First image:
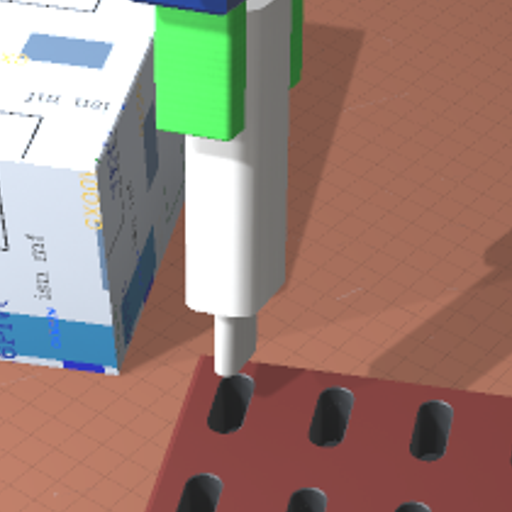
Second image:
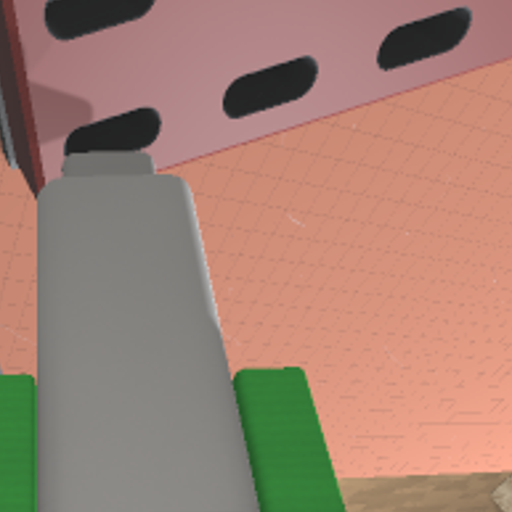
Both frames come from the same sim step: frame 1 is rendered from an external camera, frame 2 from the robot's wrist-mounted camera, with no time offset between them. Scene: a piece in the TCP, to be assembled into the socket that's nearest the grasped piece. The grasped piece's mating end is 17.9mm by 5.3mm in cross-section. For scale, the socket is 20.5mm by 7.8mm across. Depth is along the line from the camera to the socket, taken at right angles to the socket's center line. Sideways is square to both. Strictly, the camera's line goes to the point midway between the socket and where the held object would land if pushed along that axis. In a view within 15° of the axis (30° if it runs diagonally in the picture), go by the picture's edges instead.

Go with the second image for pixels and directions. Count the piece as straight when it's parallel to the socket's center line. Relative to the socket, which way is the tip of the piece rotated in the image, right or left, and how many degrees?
Right, 15 degrees

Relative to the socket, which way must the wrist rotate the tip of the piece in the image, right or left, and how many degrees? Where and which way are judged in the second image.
Left, 15 degrees

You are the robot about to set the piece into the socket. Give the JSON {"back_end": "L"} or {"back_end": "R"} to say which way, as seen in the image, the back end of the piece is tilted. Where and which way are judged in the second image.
{"back_end": "L"}

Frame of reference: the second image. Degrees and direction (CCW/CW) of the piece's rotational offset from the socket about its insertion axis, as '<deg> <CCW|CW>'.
7 CW

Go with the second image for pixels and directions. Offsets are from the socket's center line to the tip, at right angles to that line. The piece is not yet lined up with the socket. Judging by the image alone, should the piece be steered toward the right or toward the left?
Toward the right
